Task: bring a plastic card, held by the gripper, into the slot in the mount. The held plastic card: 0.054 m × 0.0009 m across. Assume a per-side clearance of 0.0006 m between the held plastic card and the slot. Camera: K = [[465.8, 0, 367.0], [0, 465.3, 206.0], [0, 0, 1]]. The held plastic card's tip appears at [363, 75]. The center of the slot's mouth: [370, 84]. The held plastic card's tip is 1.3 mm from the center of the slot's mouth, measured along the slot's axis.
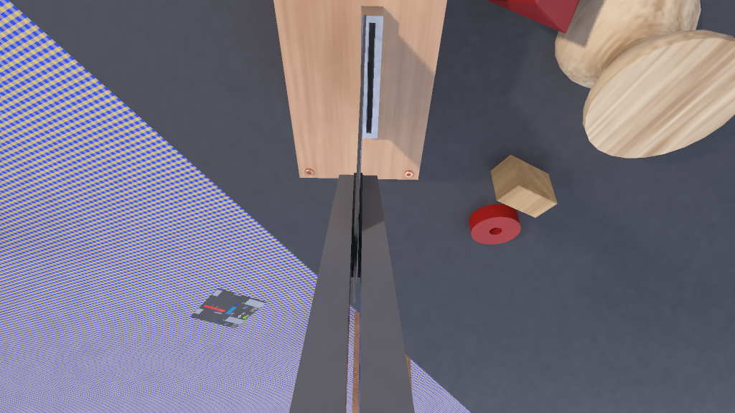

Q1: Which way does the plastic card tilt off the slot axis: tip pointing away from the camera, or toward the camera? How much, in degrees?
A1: toward, 2°
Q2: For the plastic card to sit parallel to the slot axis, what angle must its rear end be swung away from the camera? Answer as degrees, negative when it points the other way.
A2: -2
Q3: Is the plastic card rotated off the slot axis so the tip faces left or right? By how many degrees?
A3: right, 1°
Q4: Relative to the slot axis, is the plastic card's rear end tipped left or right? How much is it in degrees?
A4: left, 1°
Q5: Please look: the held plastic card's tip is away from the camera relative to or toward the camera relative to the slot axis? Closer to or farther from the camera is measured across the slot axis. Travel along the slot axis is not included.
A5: toward
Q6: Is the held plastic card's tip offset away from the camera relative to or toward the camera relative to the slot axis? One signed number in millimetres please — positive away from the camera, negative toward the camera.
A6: -5.6
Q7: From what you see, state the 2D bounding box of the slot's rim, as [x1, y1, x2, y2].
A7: [366, 24, 374, 133]
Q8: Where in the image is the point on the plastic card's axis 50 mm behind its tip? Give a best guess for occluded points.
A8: [359, 172]
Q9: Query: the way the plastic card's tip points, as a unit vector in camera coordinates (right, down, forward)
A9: [0.02, -0.82, 0.57]
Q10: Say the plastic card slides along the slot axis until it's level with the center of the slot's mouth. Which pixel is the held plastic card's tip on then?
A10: [363, 73]
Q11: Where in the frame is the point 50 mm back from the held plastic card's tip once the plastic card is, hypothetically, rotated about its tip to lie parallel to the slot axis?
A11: [361, 168]
